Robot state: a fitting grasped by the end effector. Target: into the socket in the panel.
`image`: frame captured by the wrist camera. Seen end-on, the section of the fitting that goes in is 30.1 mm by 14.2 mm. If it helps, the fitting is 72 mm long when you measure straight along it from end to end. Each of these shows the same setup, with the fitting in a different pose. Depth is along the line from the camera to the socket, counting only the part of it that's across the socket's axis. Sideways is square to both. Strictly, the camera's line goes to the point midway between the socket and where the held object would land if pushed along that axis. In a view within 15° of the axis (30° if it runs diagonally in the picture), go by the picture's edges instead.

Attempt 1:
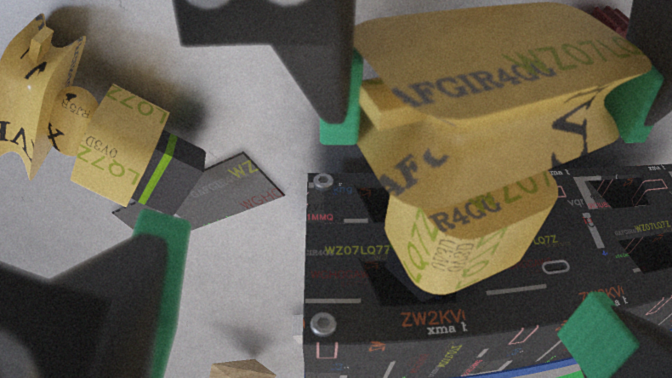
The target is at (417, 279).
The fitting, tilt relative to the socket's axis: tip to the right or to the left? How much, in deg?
0 degrees
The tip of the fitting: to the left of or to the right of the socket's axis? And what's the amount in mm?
right, 6 mm
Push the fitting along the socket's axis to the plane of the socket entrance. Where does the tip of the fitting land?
(439, 276)

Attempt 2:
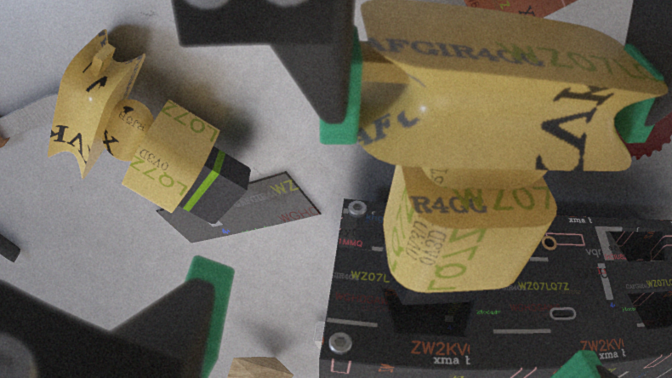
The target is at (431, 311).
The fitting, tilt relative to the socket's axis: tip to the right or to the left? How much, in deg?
left, 1 degree
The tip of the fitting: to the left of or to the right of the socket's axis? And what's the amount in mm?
left, 3 mm
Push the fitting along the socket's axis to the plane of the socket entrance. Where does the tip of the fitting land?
(421, 309)

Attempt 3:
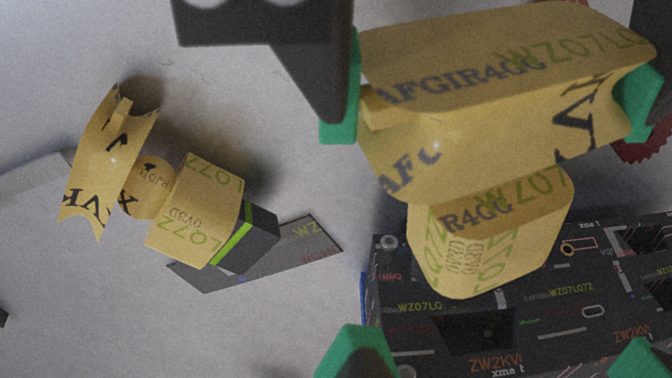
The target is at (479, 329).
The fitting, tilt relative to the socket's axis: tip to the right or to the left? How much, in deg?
right, 5 degrees
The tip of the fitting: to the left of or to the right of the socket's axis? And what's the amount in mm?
left, 11 mm
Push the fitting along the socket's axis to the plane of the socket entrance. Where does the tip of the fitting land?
(447, 319)

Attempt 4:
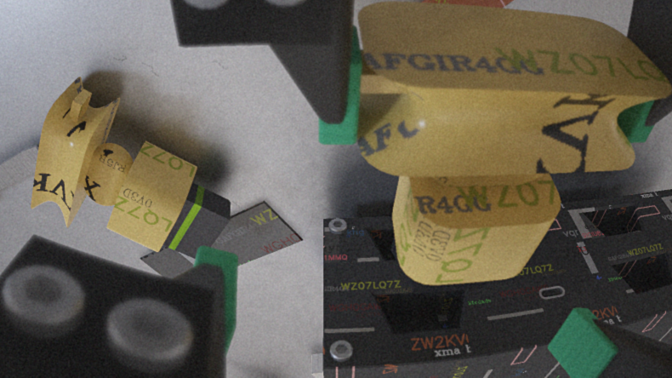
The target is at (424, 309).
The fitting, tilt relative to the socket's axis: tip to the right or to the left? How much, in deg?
left, 5 degrees
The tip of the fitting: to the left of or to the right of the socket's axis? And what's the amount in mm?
right, 3 mm
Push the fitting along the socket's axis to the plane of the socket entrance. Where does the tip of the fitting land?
(432, 307)

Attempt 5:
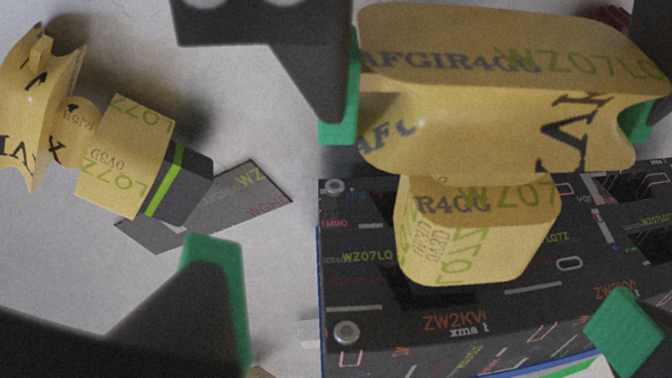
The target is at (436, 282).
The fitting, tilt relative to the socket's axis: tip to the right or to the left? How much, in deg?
right, 1 degree
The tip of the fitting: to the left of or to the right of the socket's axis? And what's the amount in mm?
right, 1 mm
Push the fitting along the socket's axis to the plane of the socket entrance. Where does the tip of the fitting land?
(442, 277)

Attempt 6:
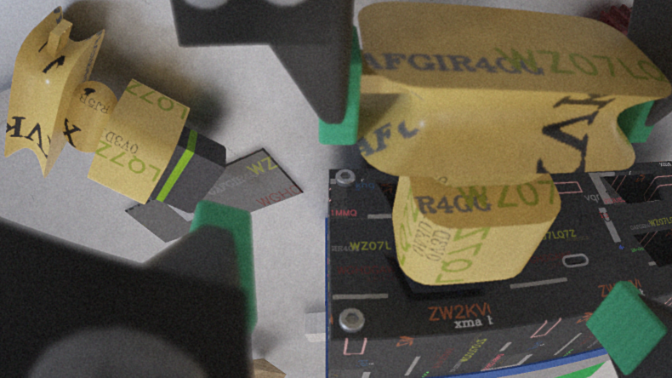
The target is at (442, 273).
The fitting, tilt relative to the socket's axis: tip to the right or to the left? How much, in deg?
0 degrees
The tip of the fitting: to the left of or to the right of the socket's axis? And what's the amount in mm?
0 mm
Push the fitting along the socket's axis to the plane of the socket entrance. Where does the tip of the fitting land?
(442, 273)

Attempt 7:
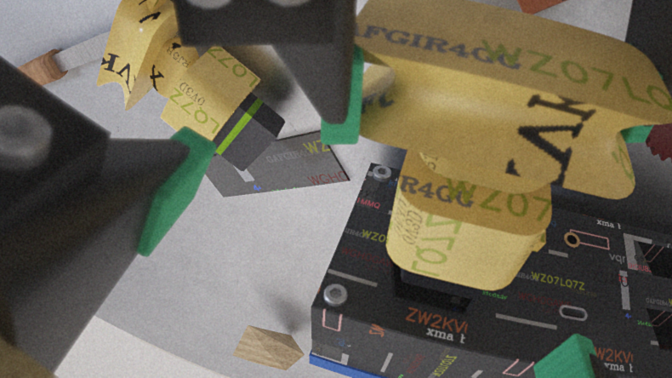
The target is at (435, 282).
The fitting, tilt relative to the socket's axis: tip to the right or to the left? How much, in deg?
0 degrees
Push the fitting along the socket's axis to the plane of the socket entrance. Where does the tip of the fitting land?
(435, 283)

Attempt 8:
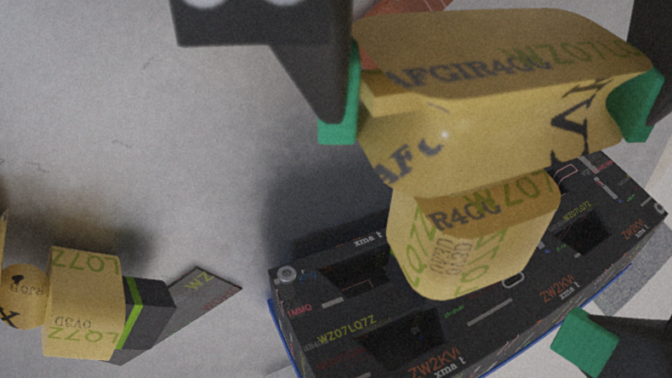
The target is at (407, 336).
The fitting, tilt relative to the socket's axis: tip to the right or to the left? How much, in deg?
right, 1 degree
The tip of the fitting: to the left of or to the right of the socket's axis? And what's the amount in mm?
right, 3 mm
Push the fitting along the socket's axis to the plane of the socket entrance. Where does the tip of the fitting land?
(424, 322)
